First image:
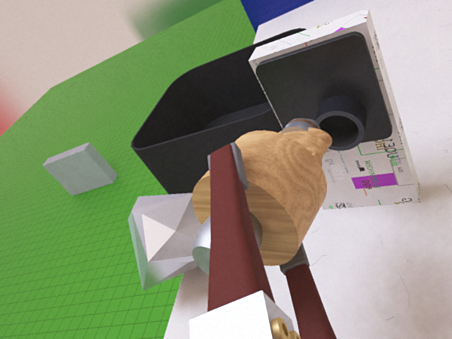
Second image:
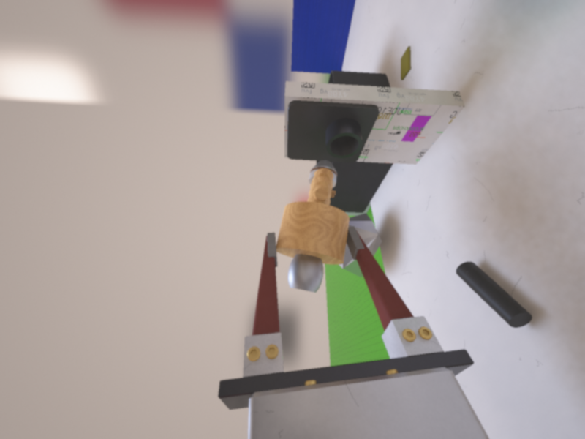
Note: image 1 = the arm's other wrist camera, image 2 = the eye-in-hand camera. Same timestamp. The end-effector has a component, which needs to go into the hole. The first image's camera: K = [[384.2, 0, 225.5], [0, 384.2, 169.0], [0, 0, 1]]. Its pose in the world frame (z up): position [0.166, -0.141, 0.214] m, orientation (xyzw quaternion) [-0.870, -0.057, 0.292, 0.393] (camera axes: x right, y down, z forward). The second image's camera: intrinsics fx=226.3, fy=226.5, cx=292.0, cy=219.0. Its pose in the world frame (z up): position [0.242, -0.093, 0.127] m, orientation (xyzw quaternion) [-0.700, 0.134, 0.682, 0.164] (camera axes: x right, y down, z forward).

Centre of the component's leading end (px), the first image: (309, 128)
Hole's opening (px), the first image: (337, 131)
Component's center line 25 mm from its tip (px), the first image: (291, 153)
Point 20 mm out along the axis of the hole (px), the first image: (332, 154)
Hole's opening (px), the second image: (344, 146)
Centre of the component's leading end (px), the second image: (325, 164)
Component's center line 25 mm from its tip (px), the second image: (320, 191)
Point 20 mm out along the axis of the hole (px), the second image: (345, 166)
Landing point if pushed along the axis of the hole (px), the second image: (325, 153)
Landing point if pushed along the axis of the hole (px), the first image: (313, 115)

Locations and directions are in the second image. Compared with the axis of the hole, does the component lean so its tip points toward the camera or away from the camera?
Toward

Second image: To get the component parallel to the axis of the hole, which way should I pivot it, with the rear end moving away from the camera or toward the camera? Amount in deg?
5 degrees toward

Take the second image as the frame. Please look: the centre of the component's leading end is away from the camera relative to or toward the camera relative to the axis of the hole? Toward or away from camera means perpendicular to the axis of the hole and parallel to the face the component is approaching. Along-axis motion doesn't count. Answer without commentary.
Away

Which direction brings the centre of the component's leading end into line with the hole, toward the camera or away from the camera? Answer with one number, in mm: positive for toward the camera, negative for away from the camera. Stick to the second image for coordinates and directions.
6.1

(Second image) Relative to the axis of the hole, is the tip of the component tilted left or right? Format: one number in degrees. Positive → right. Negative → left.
11

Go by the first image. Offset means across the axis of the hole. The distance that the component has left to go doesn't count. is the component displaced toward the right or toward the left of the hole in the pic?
toward the left

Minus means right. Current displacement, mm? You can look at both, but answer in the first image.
15.3 mm

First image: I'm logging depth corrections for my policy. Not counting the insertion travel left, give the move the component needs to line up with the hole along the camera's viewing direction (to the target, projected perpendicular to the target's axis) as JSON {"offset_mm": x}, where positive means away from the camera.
{"offset_mm": 7.2}
